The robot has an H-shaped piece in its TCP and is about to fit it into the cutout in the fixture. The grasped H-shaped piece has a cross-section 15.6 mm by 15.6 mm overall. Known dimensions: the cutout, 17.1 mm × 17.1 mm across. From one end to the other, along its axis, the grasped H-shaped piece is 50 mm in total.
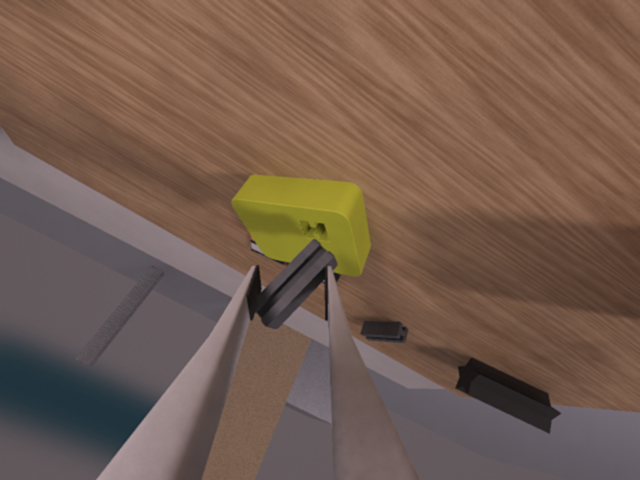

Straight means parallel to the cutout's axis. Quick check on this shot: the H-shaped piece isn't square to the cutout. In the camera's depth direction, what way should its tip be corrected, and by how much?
Away from the camera, 23°
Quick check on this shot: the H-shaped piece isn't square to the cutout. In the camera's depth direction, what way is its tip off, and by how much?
Toward the camera, 23°
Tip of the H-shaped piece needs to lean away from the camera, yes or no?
Yes
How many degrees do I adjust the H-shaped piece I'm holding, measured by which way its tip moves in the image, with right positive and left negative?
-18°
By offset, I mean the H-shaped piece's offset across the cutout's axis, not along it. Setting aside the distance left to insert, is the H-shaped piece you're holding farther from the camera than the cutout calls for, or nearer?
Nearer
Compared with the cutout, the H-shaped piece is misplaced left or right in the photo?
Right
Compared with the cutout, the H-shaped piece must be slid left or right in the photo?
Left
